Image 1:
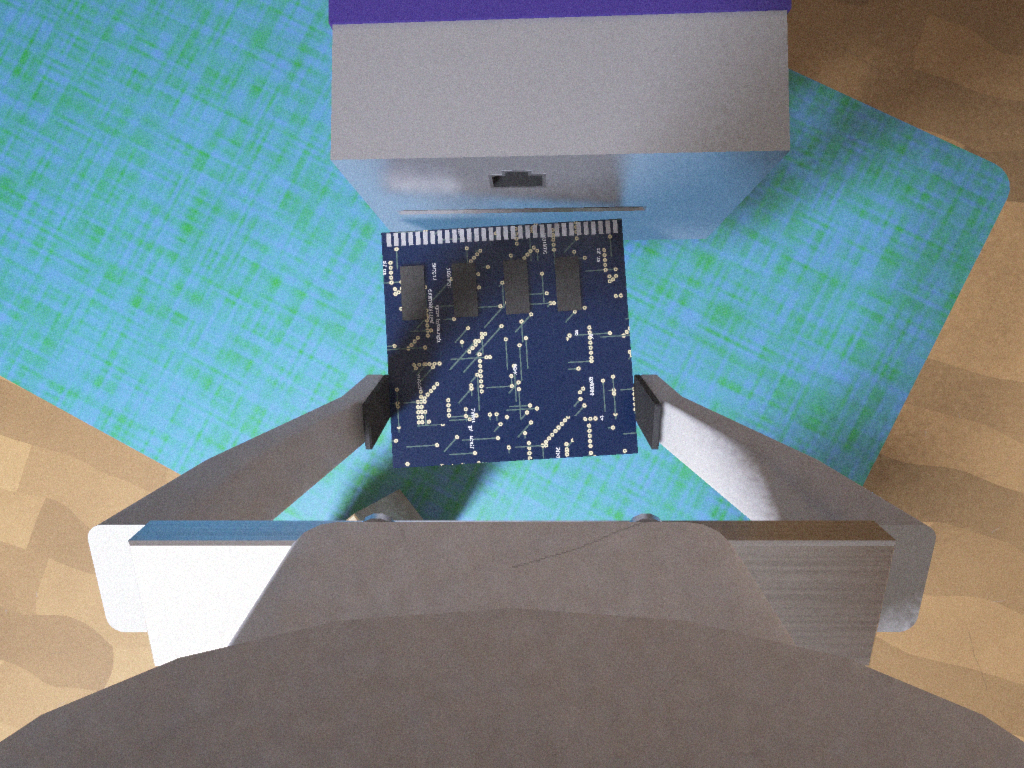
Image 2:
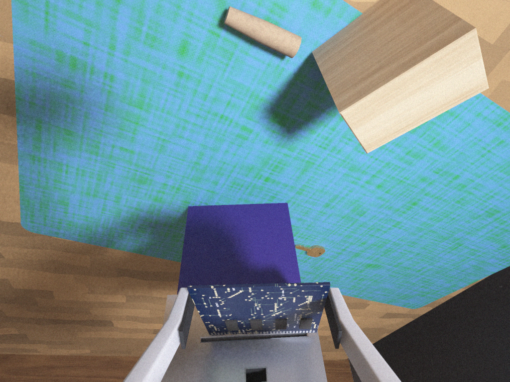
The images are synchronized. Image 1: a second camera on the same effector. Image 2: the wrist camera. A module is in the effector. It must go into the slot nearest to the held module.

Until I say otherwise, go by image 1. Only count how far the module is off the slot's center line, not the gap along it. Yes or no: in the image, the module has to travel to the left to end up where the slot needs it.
No

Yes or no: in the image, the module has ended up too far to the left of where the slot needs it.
Yes

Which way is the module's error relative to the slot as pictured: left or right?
Left

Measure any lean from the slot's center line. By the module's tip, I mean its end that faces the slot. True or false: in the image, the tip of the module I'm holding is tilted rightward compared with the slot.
False

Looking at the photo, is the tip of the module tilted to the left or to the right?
To the left.

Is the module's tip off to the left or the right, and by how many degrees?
The left, 3.4°

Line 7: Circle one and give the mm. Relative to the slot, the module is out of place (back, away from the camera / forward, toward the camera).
Back, away from the camera, 1.3 mm

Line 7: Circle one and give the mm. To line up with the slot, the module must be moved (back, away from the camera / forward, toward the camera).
Forward, toward the camera, 1.3 mm

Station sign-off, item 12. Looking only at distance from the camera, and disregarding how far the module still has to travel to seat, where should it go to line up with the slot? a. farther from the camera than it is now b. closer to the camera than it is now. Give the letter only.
b
